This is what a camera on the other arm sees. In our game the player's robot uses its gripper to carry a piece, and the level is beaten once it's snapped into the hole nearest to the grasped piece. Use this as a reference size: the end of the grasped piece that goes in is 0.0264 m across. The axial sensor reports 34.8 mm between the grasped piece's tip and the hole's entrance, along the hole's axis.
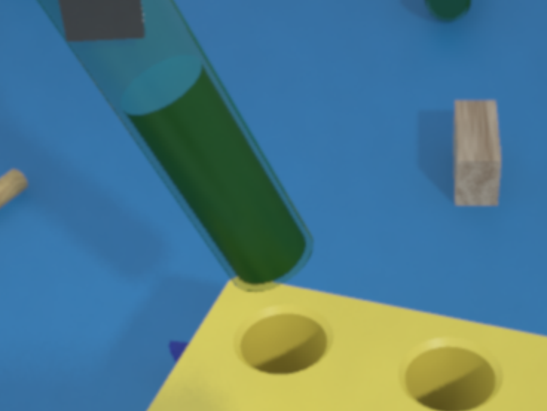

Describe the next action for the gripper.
Tilt the piece's upper end 21 degrees to the right, pivoting on its lower end. Move the piece 3 mm away from the viewer. Then push it straight in.
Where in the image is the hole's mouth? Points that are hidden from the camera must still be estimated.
(283, 338)
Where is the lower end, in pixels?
(273, 259)
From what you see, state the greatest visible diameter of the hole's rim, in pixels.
88
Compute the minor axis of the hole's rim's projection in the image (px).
60
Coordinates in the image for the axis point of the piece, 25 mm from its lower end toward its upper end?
(232, 196)
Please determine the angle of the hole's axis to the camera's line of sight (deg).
46
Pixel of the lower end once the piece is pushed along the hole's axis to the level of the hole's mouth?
(283, 346)
